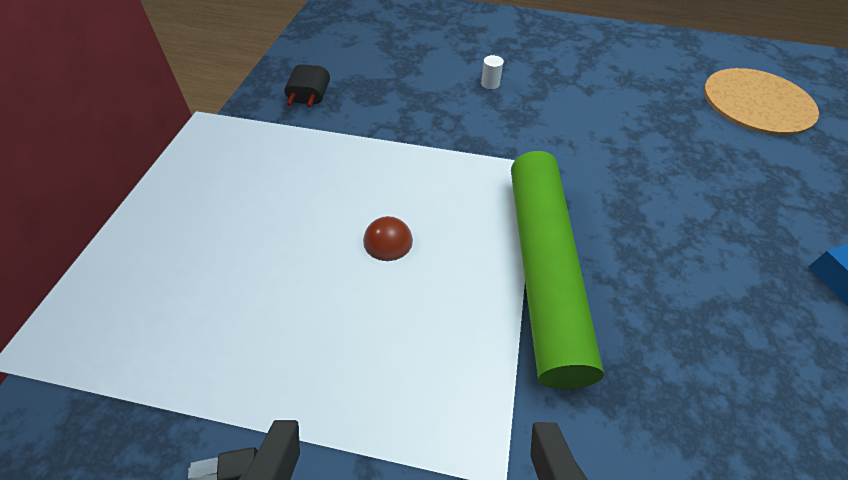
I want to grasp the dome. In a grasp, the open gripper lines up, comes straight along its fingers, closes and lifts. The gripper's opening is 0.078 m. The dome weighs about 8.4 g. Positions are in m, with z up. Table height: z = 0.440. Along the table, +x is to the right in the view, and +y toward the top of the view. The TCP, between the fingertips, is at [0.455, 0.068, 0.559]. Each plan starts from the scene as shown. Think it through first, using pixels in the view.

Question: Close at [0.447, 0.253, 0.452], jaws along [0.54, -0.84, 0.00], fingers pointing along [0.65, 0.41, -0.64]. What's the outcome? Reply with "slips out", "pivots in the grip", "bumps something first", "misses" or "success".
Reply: Open fingertips: [381, 188] and [435, 256]
Their height above the table: 0.012 m
Way in: clear.
The fingers overlap it by 0.017 m from their tips.
They meet a corner or a slope.
That's too steep for friction to hold.
Answer: slips out

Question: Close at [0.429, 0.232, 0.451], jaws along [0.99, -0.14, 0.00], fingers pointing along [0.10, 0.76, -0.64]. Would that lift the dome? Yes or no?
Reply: Open fingertips: [330, 237] and [435, 250]
Their height above the table: 0.011 m
Way in: clear.
The fingers overlap it by 0.003 m from their tips.
They meet a corner or a slope.
That's too steep for friction to hold.
Answer: No
